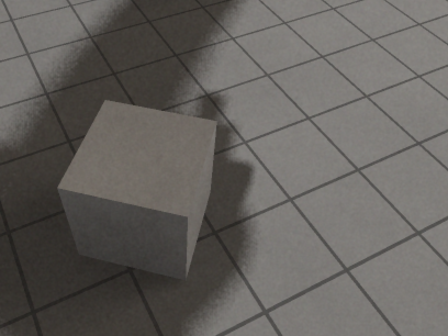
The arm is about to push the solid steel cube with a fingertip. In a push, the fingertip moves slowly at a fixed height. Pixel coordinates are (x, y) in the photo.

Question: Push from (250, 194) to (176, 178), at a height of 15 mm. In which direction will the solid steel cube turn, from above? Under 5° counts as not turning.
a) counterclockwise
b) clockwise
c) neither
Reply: a
